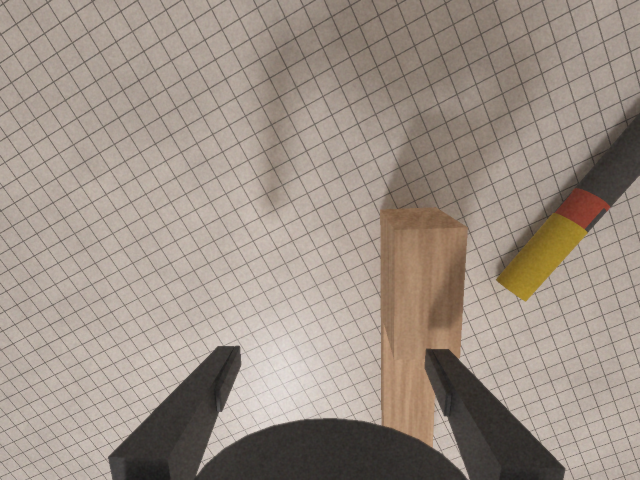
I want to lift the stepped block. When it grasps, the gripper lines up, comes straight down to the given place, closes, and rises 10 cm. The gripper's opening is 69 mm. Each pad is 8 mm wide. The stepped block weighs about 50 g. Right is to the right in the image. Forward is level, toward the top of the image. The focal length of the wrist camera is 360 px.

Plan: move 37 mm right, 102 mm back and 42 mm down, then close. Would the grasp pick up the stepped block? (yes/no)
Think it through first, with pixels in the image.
Open fingertips: (335, 473) and (459, 476)
Their height above the table: 10 mm
Way in: clear.
Between the pads: nothing. They close 90 mm to the side of it.
Answer: no

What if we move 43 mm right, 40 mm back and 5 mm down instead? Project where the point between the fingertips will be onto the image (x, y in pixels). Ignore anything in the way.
(434, 436)

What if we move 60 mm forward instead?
(332, 196)

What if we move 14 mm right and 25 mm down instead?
(363, 324)

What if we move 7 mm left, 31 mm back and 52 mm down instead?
(319, 352)
